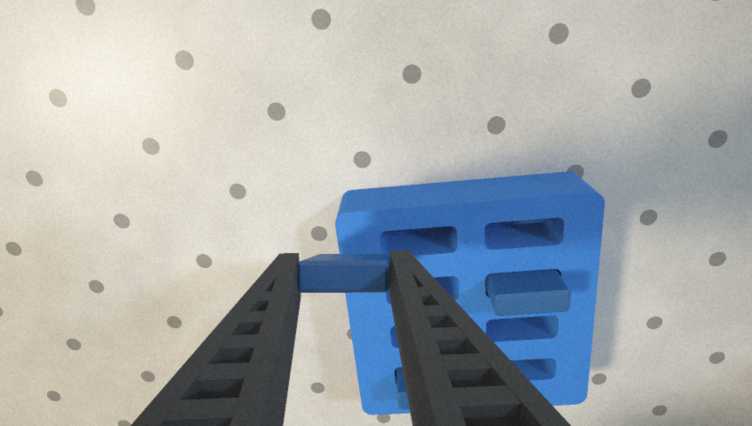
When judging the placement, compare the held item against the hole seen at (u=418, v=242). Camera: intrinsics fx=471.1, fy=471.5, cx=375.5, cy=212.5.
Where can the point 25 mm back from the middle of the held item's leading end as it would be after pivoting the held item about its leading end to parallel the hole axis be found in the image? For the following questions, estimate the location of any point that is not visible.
(344, 321)
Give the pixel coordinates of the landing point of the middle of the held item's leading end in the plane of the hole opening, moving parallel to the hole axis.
(354, 253)
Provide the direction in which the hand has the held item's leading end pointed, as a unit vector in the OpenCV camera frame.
[0.04, 0.03, 1.00]
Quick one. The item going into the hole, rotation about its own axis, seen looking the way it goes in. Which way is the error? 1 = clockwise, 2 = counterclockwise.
1
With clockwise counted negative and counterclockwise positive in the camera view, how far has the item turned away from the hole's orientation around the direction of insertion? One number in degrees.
-5°
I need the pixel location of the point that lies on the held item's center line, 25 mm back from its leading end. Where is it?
(343, 276)
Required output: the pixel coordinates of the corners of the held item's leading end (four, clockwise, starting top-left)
(319, 257), (386, 256), (386, 275), (319, 275)
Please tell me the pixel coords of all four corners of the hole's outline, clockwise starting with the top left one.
(379, 231), (456, 225), (457, 252), (381, 258)
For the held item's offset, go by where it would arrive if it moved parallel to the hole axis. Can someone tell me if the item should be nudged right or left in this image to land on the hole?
It should be nudged right.
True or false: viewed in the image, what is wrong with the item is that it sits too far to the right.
False
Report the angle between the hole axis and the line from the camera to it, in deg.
26°
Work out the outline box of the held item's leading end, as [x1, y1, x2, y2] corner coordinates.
[319, 256, 386, 275]
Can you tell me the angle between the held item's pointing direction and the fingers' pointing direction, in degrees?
22°
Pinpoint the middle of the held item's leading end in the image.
(352, 266)
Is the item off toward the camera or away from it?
away
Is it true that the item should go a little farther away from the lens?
No
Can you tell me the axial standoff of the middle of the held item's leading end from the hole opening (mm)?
8 mm
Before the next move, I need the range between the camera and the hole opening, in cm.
13.4 cm
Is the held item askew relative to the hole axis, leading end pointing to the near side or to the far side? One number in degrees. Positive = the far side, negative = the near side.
24
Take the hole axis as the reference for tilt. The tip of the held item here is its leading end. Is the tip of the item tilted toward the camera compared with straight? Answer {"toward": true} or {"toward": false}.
{"toward": false}
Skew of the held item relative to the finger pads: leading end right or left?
Right
